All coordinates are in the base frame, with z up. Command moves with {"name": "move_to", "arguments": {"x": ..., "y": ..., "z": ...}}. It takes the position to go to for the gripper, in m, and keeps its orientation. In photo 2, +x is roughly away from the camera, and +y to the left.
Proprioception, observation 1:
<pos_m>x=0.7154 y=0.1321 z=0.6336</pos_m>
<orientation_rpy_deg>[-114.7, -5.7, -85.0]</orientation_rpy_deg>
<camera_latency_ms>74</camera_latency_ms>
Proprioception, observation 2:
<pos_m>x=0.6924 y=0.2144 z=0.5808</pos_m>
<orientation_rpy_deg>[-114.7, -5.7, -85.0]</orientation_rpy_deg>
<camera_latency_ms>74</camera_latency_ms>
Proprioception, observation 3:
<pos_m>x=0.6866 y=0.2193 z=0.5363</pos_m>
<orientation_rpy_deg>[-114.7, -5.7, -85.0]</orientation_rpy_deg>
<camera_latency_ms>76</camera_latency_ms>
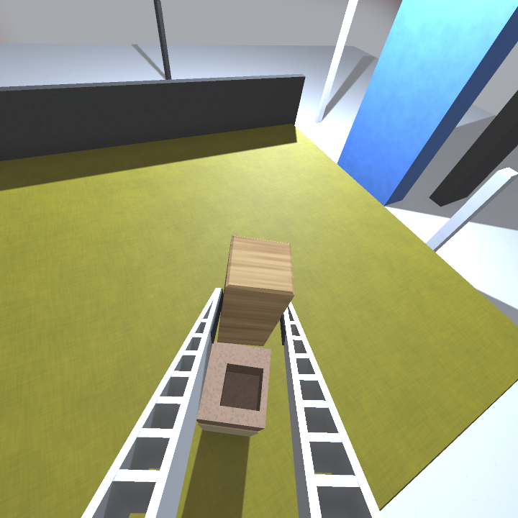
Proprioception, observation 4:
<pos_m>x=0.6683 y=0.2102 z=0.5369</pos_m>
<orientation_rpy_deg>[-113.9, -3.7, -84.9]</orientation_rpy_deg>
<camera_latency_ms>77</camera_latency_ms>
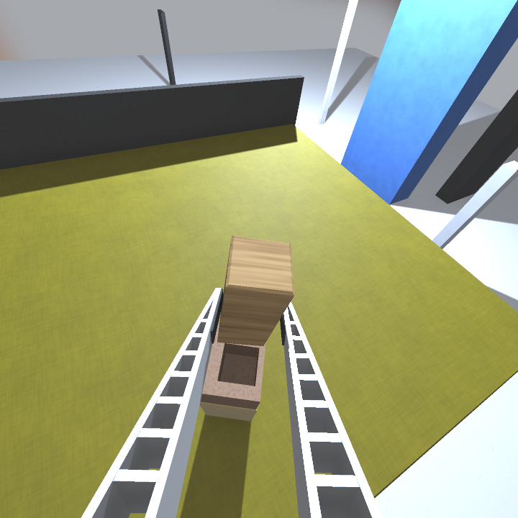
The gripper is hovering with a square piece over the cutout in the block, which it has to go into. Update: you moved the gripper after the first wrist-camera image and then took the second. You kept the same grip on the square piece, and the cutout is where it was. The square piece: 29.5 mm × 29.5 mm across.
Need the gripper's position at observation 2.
x=0.6924 y=0.2144 z=0.5808
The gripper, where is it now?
x=0.6683 y=0.2102 z=0.5369
